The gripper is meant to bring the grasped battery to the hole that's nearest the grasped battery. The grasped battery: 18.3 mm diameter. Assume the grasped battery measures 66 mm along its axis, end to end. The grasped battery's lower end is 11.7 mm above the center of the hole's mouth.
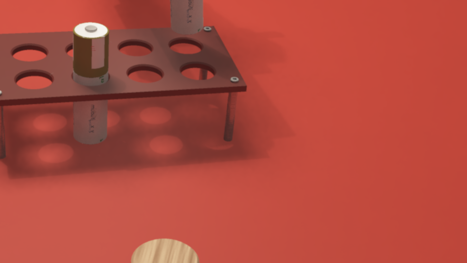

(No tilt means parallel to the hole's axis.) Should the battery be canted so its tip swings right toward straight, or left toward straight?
Left

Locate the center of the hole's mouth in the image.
(185, 45)

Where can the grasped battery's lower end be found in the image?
(187, 26)

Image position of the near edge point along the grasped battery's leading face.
(186, 35)

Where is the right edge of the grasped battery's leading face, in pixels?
(203, 27)

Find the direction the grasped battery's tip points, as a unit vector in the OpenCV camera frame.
[-0.01, 0.80, 0.61]

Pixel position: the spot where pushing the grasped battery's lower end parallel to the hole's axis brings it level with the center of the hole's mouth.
(185, 45)

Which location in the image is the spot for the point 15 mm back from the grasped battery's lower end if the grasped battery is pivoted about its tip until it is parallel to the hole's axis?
(189, 2)

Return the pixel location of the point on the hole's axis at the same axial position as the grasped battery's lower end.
(187, 27)
